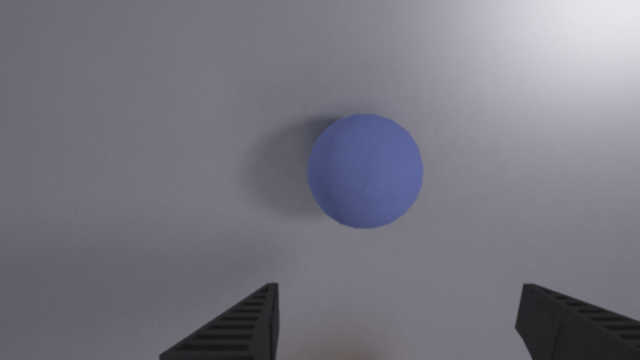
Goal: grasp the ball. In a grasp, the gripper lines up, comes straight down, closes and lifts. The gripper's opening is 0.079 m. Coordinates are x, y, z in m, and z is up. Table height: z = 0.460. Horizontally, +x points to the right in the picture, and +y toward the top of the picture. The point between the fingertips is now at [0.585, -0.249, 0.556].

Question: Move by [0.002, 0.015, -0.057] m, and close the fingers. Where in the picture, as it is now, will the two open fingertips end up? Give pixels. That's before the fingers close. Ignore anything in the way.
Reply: [293, 201] and [467, 202]

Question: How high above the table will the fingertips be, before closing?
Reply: 0.039 m

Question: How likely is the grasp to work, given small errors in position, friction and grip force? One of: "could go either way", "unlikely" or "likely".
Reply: could go either way

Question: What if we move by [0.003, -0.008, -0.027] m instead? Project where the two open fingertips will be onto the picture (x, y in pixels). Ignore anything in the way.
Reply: [293, 280] and [490, 281]

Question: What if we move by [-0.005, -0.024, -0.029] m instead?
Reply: [276, 311] and [465, 311]
